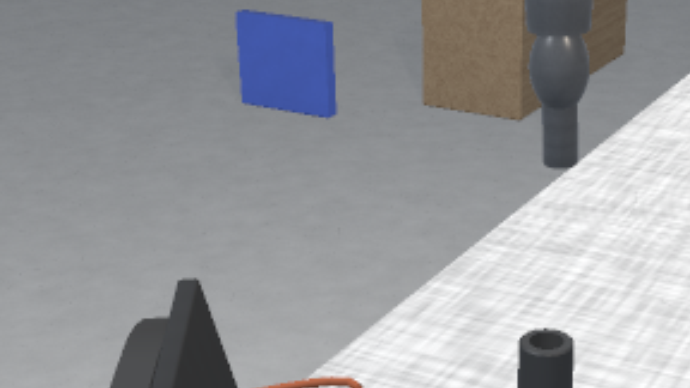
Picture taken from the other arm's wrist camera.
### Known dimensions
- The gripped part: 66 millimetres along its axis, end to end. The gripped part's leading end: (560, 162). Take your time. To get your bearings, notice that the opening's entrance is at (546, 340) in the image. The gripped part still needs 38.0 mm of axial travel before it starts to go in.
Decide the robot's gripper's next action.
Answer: Tilt the gripped part's upper end 2° right and 3° away from the camera, pivoting on its tip. Move the gripped part 1.5 mm left and 1.4 mm away from the camera. Then guide it straight in.
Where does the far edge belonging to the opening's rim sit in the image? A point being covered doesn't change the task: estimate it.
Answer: (546, 332)
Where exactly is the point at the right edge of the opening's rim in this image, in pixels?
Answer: (564, 341)
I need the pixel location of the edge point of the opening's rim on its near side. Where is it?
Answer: (546, 349)
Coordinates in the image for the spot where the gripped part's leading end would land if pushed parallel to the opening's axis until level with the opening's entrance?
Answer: (554, 344)
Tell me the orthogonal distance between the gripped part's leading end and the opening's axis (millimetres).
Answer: 2.1
